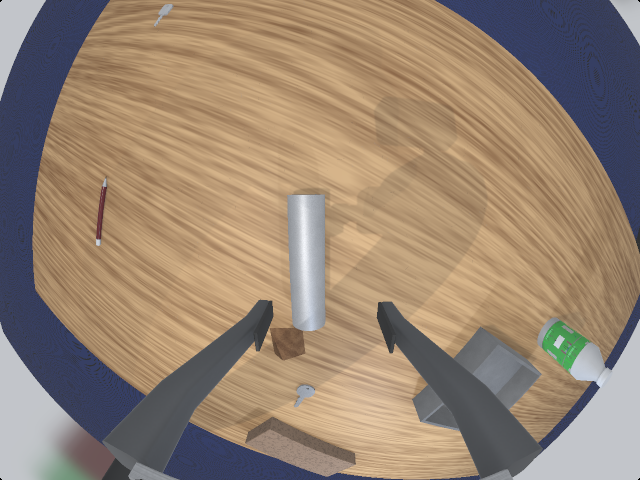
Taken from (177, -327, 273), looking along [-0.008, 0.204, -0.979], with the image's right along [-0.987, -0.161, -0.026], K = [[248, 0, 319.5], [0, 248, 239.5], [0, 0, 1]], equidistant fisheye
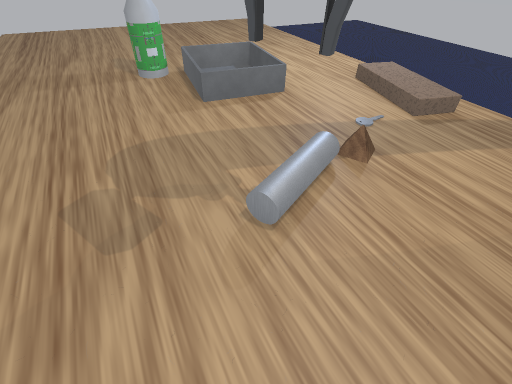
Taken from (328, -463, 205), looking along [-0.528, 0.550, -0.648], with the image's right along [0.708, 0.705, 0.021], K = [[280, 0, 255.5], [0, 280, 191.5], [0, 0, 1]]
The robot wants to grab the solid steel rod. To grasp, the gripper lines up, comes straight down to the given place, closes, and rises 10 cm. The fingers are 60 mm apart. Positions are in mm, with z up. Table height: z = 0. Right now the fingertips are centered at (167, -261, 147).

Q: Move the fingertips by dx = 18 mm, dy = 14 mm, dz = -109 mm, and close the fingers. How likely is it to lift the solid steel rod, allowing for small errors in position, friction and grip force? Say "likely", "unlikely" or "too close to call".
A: unlikely

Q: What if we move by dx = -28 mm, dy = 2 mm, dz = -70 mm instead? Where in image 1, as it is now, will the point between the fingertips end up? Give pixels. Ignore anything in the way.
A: (357, 278)

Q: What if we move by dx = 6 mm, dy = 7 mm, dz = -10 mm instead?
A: (313, 311)

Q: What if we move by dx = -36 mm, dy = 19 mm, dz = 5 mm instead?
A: (378, 349)

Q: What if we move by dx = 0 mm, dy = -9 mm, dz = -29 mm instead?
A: (327, 277)
